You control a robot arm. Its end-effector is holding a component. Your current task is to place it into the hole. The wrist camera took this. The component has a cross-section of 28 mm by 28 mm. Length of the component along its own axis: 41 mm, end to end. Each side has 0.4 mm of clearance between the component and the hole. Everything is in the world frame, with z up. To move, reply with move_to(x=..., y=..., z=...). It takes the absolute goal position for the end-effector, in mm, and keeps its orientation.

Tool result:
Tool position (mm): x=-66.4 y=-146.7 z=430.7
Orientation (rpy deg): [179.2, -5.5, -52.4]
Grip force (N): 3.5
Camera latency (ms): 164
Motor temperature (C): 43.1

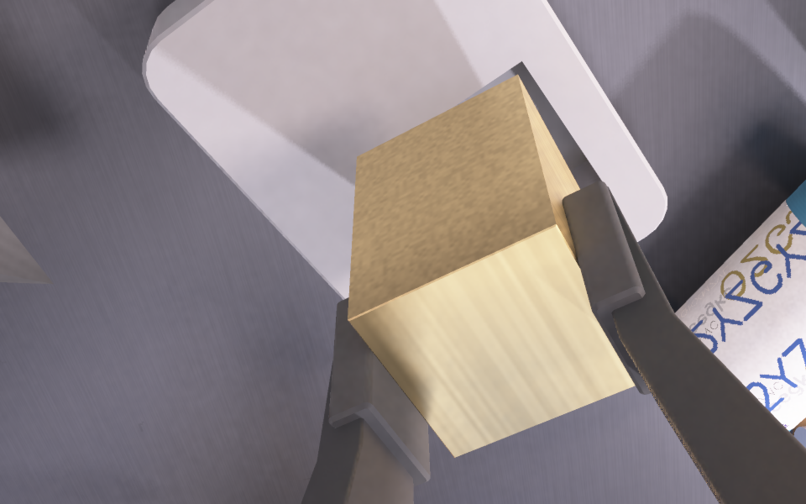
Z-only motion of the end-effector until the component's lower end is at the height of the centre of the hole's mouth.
move_to(x=-66.4, y=-146.7, z=418.5)
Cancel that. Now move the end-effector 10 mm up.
move_to(x=-66.4, y=-146.7, z=440.7)
